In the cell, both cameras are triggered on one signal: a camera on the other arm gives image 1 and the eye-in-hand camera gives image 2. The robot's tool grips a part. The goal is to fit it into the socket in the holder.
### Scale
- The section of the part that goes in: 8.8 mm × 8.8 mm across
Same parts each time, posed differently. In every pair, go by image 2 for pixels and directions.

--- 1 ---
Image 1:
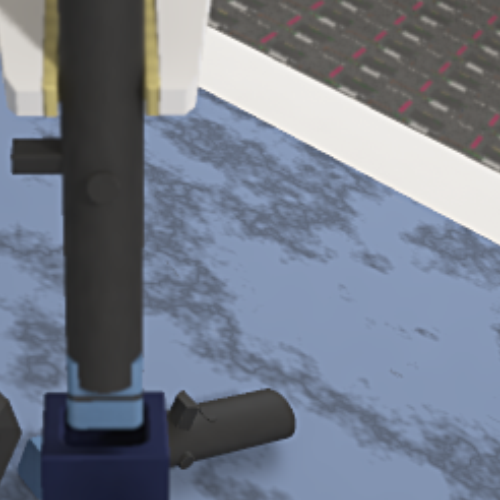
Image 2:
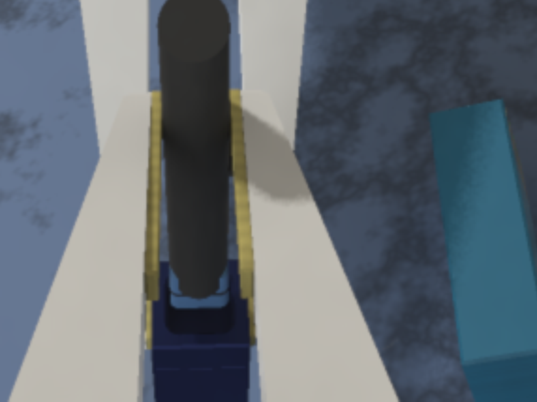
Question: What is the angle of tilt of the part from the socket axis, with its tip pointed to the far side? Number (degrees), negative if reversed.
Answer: 0

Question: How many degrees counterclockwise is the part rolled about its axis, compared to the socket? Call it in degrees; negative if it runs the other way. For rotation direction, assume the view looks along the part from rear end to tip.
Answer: 0

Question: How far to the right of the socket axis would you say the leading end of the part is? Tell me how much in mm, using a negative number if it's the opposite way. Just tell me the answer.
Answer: 0
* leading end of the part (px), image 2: [199, 283]
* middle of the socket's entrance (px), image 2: [199, 301]
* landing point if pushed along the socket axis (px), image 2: [199, 292]
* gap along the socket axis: 3 mm

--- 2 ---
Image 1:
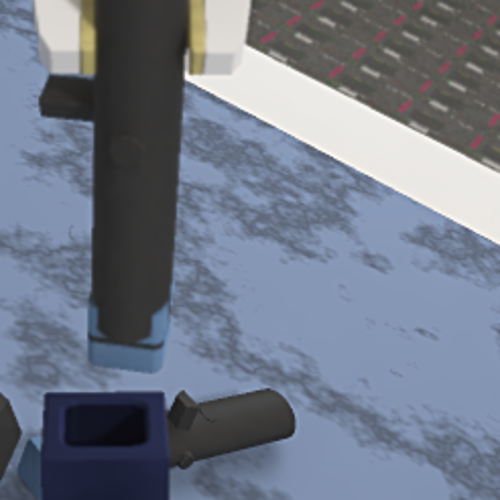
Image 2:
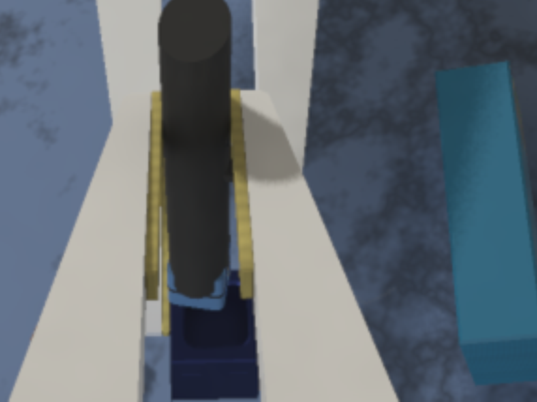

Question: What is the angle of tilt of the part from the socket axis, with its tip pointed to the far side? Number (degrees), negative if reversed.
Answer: -12

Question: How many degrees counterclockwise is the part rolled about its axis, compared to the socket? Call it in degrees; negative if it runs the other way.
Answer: -11

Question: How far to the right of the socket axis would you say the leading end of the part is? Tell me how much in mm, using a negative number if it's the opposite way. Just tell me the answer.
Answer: -3
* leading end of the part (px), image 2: [199, 283]
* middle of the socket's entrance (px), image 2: [217, 314]
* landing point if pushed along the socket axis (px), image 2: [198, 306]
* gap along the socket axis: 11 mm

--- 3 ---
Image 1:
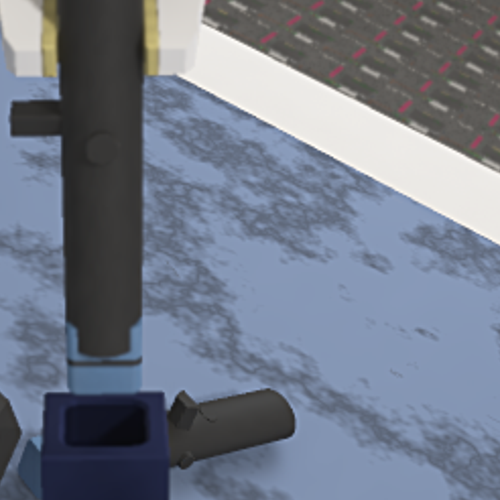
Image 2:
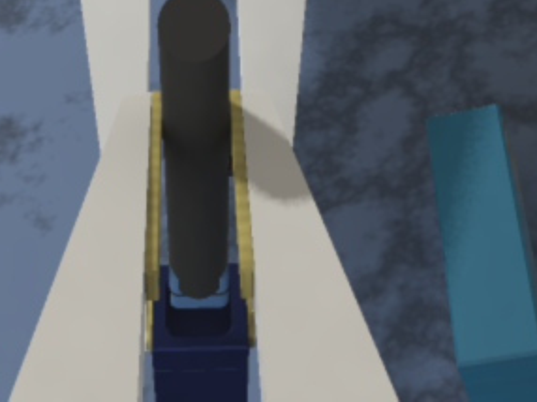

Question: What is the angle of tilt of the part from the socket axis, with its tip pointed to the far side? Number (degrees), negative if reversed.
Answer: 0

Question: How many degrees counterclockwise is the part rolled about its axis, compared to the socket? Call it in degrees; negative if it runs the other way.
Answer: 0

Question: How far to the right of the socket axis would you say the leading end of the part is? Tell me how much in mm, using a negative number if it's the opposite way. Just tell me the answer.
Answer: 0
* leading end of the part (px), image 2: [199, 283]
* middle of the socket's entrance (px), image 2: [199, 304]
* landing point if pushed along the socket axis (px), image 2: [199, 304]
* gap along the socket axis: 7 mm

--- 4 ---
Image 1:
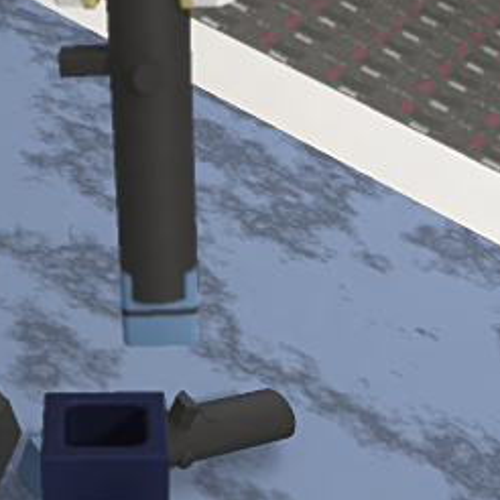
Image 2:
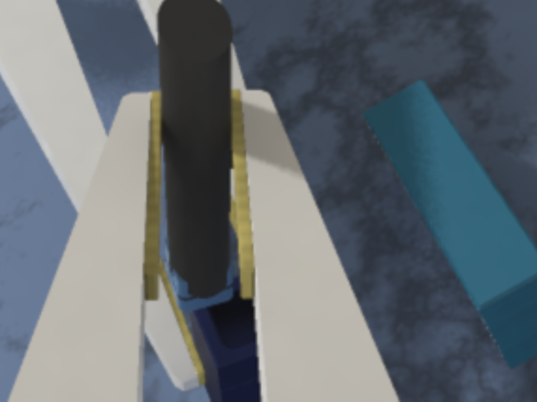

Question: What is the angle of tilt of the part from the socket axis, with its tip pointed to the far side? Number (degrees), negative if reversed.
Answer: +6

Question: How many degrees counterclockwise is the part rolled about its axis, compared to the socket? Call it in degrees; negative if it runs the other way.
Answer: -3

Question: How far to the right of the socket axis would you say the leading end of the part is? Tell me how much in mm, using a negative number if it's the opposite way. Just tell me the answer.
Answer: -7
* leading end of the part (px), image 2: [199, 283]
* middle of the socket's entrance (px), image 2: [245, 313]
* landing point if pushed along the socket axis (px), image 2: [206, 328]
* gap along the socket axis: 12 mm

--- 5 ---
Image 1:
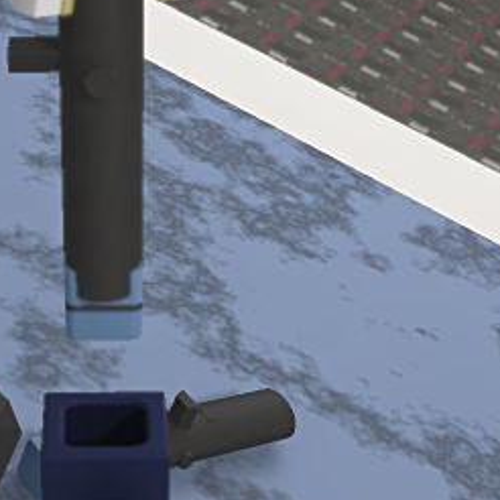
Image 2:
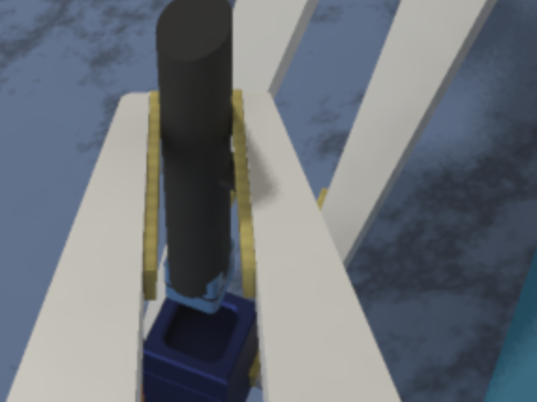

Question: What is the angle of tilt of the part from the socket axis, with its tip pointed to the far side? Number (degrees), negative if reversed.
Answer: 0

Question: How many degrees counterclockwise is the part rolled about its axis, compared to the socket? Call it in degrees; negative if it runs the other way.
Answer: 0

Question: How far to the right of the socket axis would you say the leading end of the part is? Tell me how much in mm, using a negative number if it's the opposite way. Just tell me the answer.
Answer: 0
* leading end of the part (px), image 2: [199, 283]
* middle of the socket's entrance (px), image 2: [201, 326]
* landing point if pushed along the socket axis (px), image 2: [200, 327]
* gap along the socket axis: 14 mm
